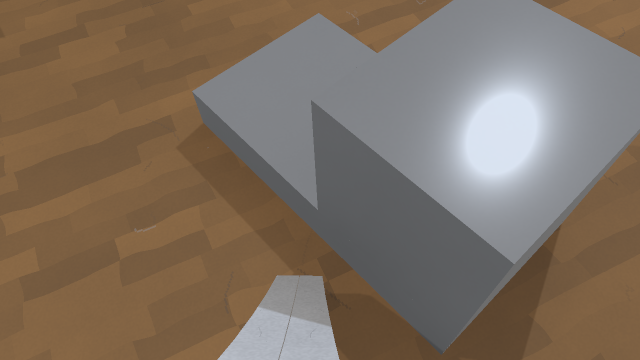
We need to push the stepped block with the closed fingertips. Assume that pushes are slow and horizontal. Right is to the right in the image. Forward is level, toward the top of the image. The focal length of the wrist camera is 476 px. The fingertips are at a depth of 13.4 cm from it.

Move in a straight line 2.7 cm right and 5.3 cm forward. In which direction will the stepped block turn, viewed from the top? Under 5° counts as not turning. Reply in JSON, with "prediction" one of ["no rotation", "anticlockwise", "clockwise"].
{"prediction": "clockwise"}

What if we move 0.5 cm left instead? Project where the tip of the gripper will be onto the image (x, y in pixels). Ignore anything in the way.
(283, 287)

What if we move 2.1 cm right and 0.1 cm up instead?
(375, 284)

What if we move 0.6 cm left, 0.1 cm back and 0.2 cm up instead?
(276, 288)

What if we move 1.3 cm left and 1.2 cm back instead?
(250, 331)

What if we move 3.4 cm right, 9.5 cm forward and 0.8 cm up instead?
(394, 35)
